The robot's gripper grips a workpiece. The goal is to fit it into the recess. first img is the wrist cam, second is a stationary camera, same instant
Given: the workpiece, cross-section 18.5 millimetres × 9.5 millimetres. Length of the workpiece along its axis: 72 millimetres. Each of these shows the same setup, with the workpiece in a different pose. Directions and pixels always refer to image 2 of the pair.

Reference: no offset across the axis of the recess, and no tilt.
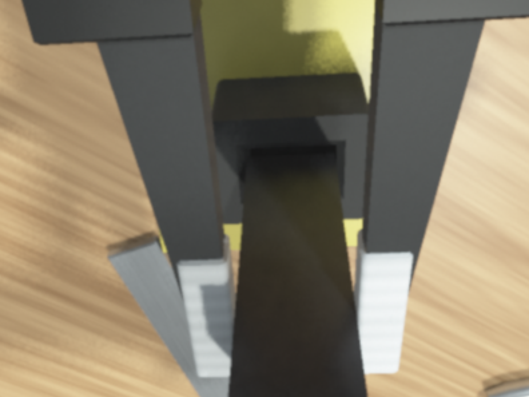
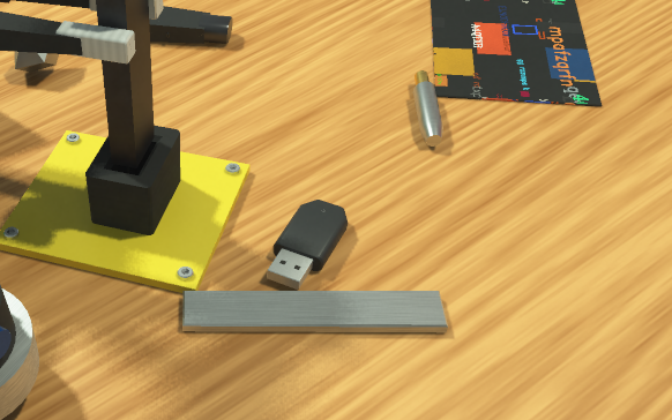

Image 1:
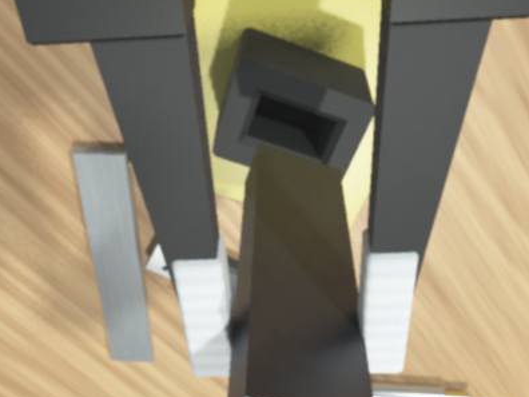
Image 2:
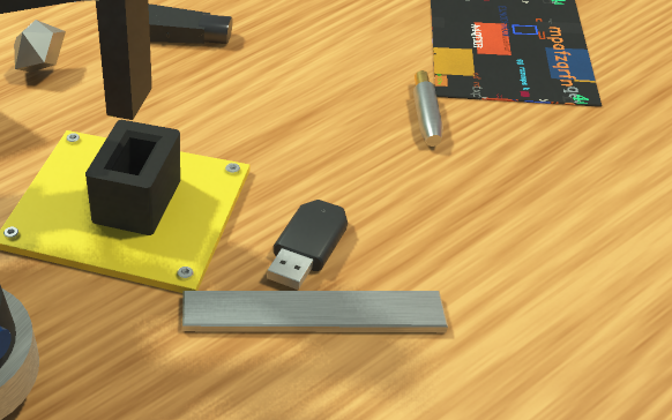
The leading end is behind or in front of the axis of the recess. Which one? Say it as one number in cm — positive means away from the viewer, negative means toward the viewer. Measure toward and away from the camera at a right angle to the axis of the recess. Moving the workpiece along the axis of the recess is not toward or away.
-0.02
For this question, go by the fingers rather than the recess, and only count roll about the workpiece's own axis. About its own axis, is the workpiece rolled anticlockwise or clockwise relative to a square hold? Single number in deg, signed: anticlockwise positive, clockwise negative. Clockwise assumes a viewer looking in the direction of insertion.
-22.2
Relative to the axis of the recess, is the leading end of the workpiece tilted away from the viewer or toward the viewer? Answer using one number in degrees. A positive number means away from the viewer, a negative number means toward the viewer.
0.0
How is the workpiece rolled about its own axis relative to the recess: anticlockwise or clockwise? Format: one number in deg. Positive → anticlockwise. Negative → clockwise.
0.0
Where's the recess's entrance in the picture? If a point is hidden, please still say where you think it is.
(133,152)

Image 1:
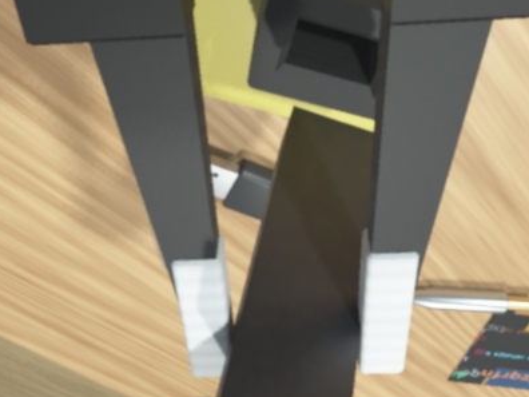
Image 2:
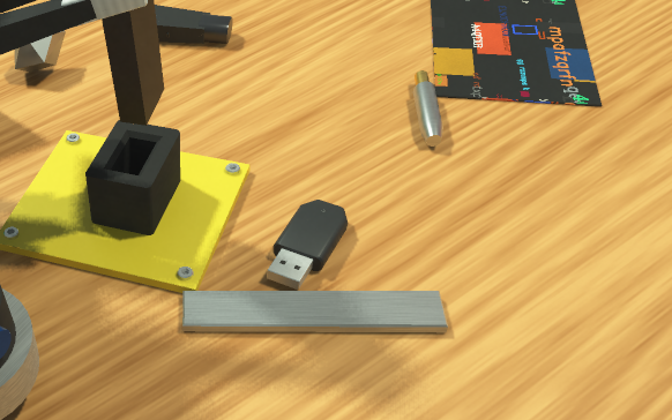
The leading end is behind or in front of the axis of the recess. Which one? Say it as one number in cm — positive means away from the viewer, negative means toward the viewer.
-0.06
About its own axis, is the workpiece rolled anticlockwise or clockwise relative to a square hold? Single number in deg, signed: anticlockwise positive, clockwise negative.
-17.3
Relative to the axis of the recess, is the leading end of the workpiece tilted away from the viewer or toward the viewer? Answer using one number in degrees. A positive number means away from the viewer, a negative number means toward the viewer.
4.7
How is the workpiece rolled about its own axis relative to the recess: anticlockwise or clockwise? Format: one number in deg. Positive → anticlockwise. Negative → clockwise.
0.2
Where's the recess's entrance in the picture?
(133,152)

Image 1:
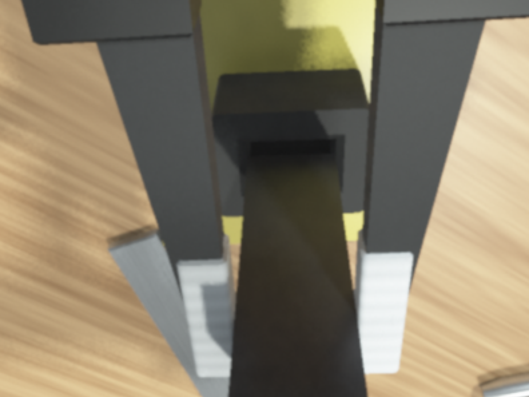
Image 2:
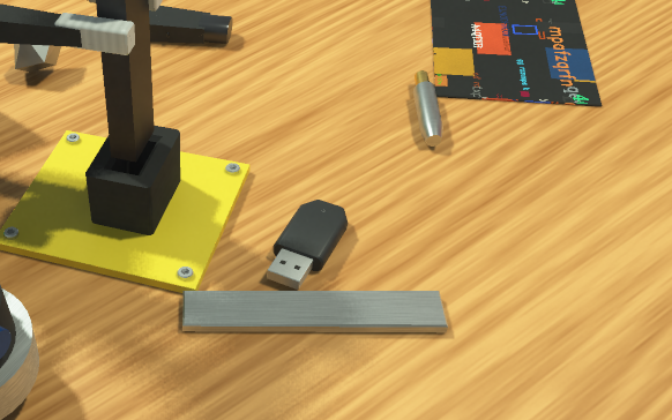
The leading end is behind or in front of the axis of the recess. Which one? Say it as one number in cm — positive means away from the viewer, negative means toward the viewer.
0.00
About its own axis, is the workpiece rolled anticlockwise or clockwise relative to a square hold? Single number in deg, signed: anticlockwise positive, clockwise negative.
-0.6
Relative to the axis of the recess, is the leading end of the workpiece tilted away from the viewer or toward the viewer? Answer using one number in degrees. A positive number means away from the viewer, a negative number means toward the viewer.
0.0
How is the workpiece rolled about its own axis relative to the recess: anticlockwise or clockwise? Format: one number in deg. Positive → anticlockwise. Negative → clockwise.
0.0
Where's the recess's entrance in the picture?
(133,152)

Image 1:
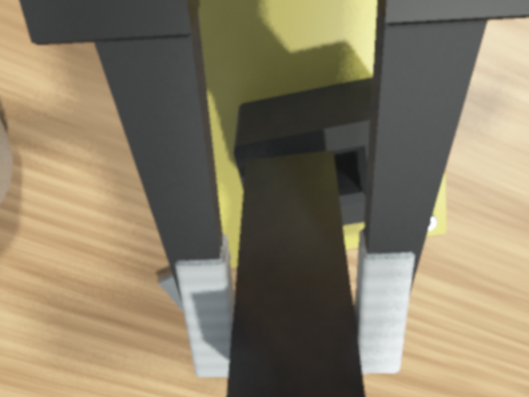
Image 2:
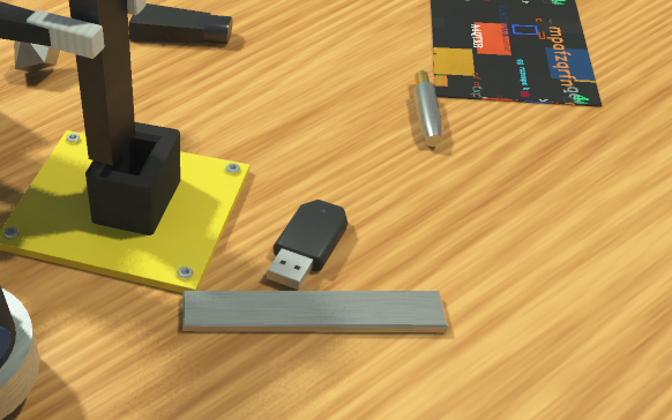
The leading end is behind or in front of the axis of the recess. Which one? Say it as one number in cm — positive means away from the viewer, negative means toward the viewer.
-0.22
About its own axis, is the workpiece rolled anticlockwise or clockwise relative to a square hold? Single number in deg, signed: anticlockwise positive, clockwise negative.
4.0
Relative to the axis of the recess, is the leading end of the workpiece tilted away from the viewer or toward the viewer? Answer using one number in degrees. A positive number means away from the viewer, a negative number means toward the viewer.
0.0
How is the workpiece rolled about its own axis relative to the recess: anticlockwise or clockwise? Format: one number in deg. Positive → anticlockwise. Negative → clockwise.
-4.7
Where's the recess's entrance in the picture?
(133,152)
